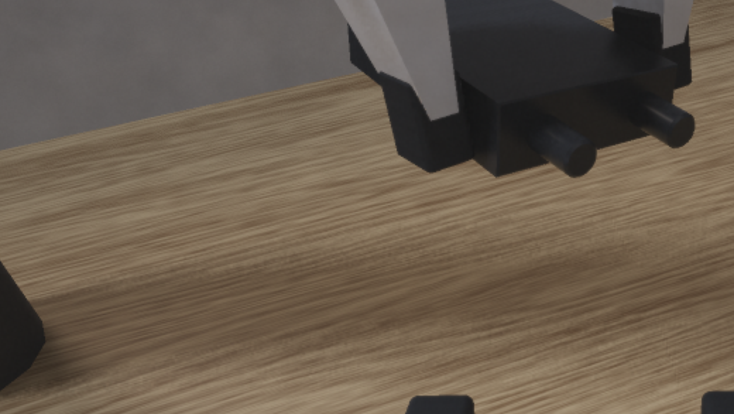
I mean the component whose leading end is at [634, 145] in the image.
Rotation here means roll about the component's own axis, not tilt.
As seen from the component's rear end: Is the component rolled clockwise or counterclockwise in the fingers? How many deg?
Counterclockwise, 6 degrees
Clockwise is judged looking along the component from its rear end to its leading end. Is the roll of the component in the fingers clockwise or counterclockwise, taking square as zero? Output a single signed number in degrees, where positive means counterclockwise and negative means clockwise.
+6
